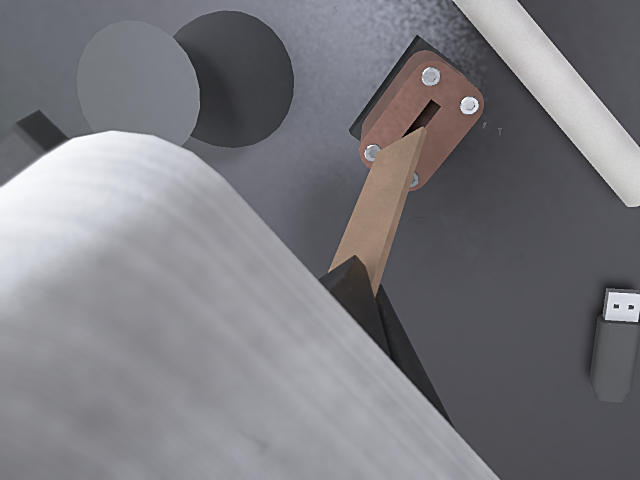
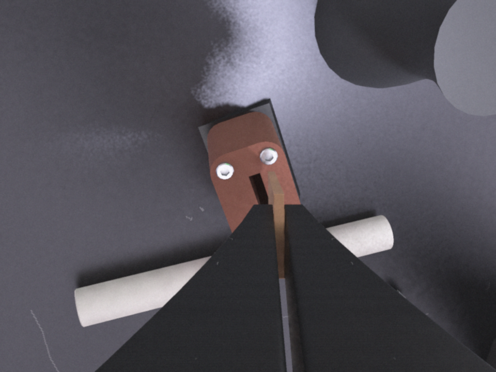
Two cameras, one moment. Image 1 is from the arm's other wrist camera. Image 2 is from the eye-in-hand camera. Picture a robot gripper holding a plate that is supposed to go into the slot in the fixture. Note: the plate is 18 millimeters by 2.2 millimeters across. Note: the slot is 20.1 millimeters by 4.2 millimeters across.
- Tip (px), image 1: (401,141)
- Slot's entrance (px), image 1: (417,127)
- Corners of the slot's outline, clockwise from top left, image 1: (431,99), (441,106), (403,154), (393,147)
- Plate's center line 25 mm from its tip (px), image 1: (385,186)
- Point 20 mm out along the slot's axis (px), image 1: (421,142)
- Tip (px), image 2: (271,198)
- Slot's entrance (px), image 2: (262,198)
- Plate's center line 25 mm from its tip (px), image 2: (273,207)
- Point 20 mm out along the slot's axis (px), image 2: (269,226)
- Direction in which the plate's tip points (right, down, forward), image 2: [0.02, -0.09, 1.00]
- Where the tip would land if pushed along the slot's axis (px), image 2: (267,184)
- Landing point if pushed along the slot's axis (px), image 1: (400,133)
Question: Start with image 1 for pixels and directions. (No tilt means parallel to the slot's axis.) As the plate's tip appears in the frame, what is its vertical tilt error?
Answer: Tip tilted up
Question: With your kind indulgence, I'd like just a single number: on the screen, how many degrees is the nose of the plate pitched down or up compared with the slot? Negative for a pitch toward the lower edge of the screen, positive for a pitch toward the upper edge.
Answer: +17°
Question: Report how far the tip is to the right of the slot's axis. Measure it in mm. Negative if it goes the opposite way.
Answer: -5
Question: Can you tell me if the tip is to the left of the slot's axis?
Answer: Yes
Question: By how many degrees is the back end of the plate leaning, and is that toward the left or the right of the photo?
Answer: 12°, toward the left.
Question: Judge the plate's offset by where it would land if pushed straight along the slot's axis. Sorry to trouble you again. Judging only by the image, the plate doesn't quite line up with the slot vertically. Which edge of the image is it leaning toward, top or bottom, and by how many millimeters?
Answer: Bottom, 2 mm
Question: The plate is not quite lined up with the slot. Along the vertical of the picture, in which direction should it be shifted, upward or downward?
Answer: Upward
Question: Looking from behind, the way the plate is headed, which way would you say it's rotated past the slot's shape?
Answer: Clockwise.
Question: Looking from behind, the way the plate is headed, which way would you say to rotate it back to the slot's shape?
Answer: Counterclockwise.
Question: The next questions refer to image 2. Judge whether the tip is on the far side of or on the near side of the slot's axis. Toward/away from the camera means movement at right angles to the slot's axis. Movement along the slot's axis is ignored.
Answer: Near side
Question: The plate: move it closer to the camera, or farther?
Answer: Farther
